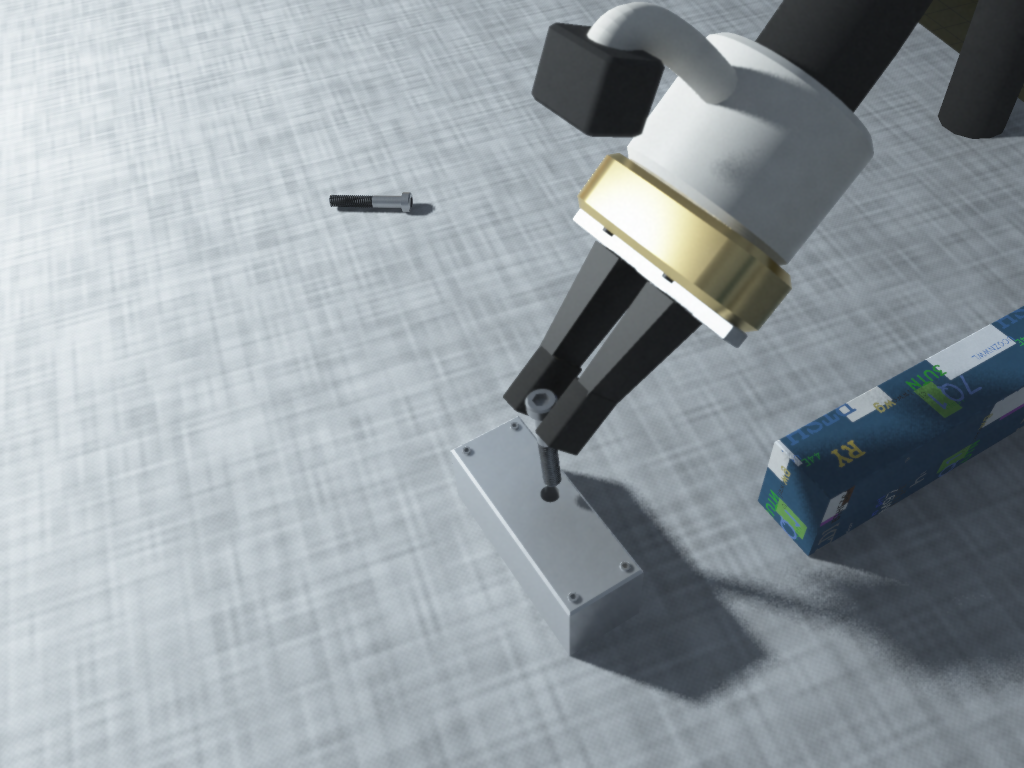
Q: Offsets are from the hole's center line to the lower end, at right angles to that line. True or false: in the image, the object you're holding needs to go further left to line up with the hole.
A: True
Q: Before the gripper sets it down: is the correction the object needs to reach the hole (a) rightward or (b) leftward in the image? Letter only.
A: b
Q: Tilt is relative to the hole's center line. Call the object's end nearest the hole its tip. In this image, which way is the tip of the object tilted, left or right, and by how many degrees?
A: Right, 4 degrees
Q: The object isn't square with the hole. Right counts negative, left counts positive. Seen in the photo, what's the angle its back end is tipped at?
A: 4°
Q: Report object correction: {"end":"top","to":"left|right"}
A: {"end":"top","to":"right"}
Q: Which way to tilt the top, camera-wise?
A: Toward the camera.
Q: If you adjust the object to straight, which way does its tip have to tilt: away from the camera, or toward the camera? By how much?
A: Away from the camera, 2 degrees
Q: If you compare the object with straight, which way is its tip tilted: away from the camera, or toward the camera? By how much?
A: Toward the camera, 2 degrees
